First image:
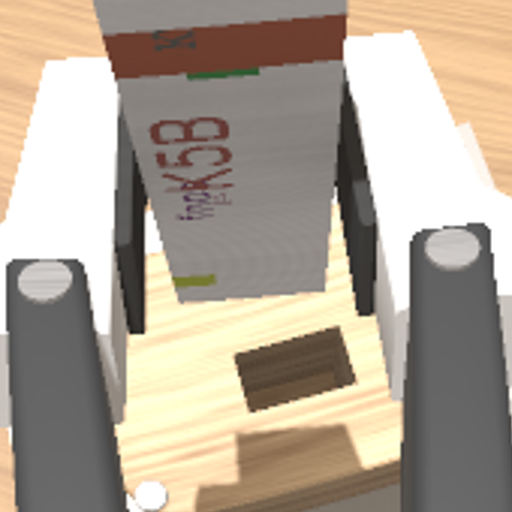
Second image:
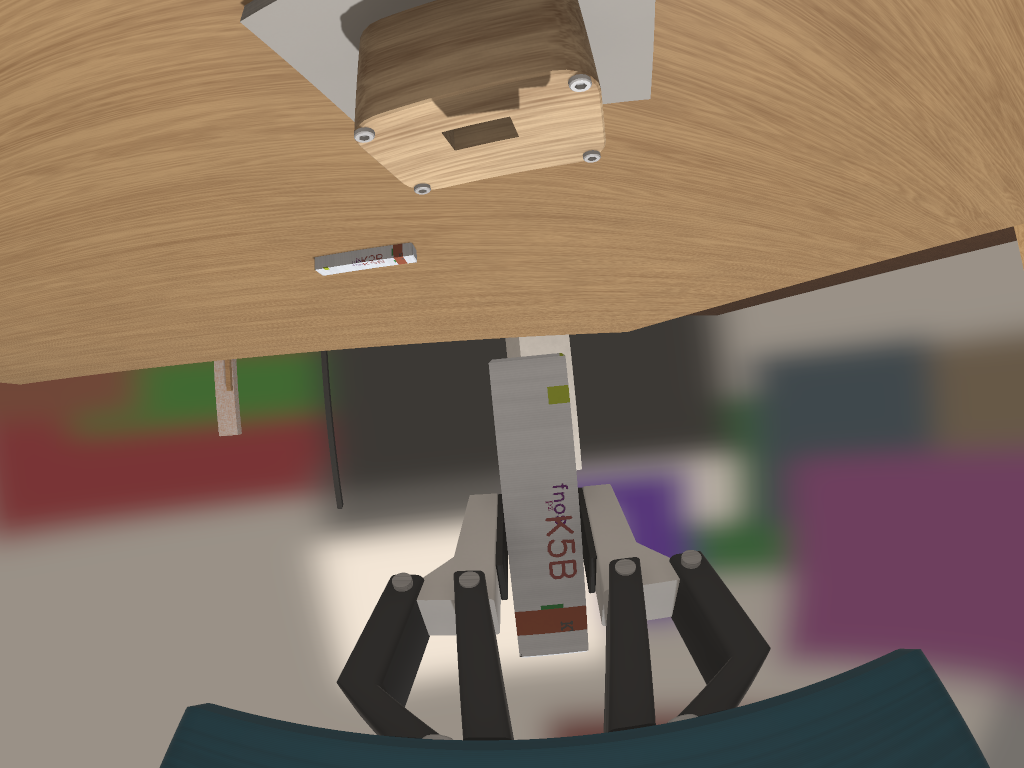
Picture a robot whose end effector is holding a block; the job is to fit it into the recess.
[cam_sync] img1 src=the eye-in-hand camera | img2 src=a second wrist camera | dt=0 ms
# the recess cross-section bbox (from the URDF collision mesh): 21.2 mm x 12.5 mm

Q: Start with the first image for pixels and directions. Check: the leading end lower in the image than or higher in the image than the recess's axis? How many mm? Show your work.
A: Leading end at (249, 262), recess at (294, 369)
Gap along the axis ≈ 69.9 mm
Pushed straight in, it lands at (260, 373)
Its miss has a component of 2.6 px down in the image
Scale that way ≈ 4.93 px/mm
Offset = 2.6 / 4.93 = 0.5 mm
Answer: lower, 0.5 mm
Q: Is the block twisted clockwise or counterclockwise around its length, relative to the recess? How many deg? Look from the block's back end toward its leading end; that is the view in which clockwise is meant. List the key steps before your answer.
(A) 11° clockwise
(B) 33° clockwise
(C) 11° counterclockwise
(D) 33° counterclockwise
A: Across its leading end, its midline runs from (184, 267) to (315, 256)
Matched to the recess, that would run from (185, 278) to (312, 245)
So it's rolled about 11° clockwise
Answer: A
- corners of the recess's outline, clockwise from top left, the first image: (232, 354), (339, 324), (357, 383), (249, 413)
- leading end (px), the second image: (526, 357)
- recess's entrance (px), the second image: (481, 134)
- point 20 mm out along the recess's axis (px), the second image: (486, 190)
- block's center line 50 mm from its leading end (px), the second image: (544, 538)
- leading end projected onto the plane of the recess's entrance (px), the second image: (502, 131)
